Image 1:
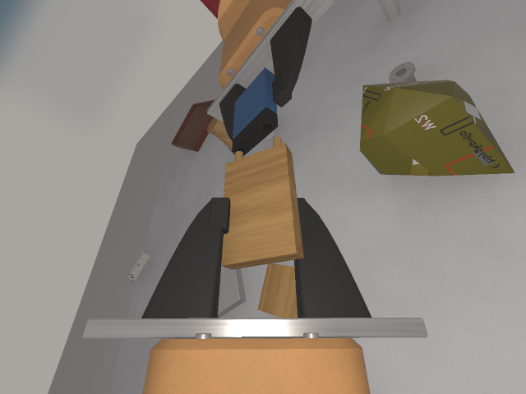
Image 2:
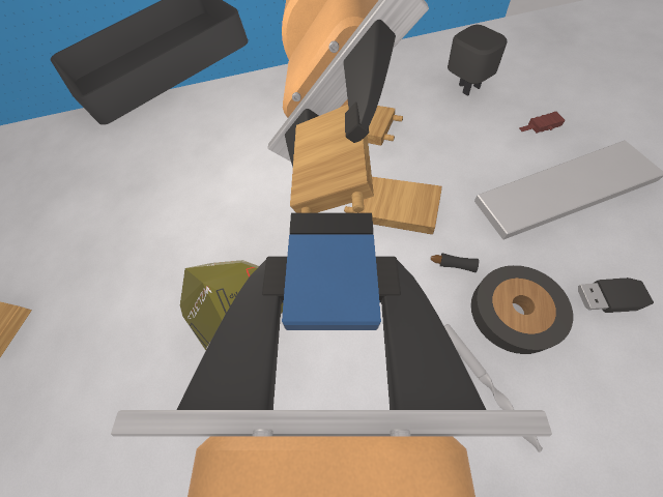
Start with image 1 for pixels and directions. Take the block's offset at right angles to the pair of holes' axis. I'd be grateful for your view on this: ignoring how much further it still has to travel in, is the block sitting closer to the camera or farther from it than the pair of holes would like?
farther
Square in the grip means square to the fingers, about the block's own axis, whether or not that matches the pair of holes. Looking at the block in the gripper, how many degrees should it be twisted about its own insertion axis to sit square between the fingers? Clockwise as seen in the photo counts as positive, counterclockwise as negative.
28°
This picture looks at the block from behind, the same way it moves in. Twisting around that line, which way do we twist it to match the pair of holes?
Counterclockwise.
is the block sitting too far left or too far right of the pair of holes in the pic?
too far right
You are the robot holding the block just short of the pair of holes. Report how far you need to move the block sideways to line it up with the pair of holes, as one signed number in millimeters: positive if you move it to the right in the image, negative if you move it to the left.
-2.3 mm
